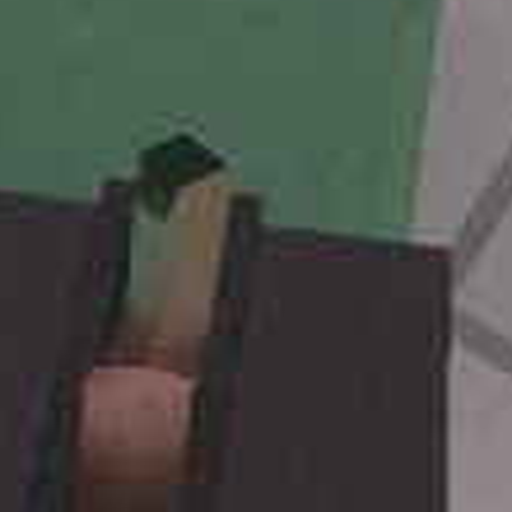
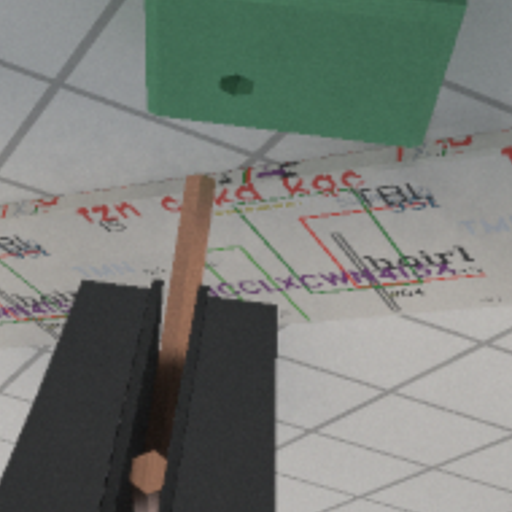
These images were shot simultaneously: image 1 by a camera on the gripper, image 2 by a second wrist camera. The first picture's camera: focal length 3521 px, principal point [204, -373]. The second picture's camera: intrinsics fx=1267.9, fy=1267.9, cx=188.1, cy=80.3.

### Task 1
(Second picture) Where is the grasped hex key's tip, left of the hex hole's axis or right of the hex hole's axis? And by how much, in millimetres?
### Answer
Left, 2 mm

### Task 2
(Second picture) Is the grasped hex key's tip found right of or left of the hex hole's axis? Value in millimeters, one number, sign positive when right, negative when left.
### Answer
-2

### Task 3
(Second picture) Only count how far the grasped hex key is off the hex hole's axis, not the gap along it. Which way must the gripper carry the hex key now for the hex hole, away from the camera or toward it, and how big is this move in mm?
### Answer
Toward the camera, 2 mm.

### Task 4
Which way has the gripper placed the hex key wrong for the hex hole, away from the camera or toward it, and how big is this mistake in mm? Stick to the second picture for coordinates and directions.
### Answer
Away from the camera, 2 mm.

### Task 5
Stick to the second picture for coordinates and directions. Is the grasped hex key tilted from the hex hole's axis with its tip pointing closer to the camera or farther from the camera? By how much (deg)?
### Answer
Closer, 2°

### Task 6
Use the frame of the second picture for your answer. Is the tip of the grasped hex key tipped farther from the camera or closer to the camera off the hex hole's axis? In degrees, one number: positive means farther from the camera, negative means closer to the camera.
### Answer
-2
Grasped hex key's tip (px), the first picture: [217, 214]
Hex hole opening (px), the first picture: [179, 181]
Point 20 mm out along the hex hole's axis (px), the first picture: [135, 295]
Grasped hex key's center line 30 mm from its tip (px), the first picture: [150, 396]
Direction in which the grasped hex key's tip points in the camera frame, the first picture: [0.08, -0.04, 1.00]
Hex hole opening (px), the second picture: [236, 85]
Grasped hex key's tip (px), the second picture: [201, 180]
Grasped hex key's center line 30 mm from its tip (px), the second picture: [161, 450]
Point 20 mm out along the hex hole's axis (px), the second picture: [214, 241]
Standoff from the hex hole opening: 12 mm
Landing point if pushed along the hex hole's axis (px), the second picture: [214, 91]
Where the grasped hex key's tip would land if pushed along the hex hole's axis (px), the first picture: [237, 152]
